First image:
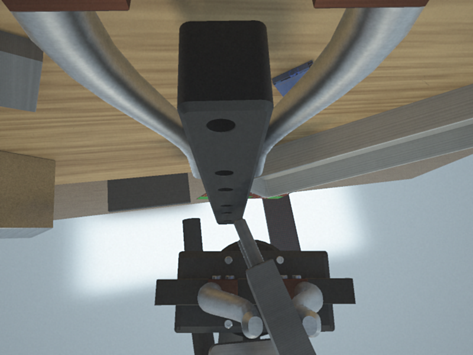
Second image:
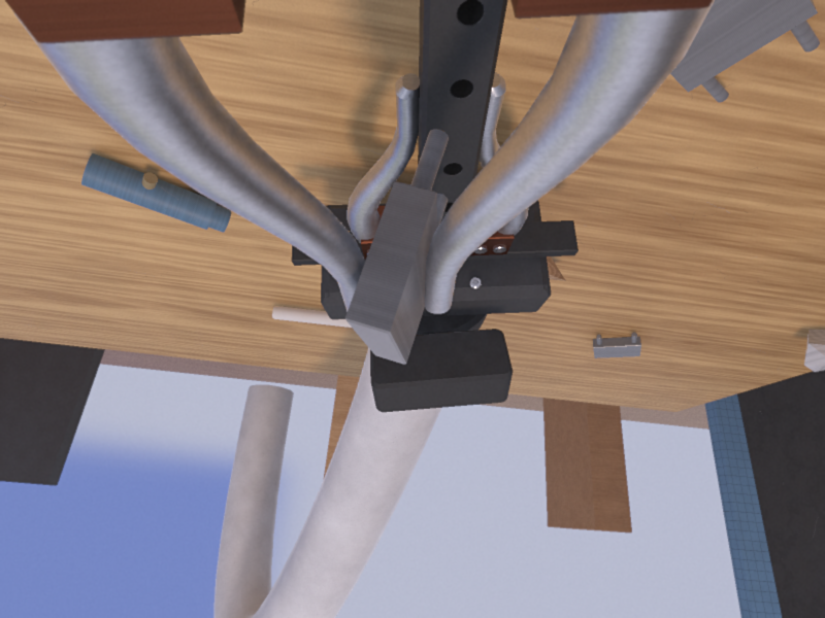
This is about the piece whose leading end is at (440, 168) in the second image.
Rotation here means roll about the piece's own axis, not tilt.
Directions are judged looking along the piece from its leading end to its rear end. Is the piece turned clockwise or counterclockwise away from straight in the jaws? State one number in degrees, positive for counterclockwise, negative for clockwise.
-5
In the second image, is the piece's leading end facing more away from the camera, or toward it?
away
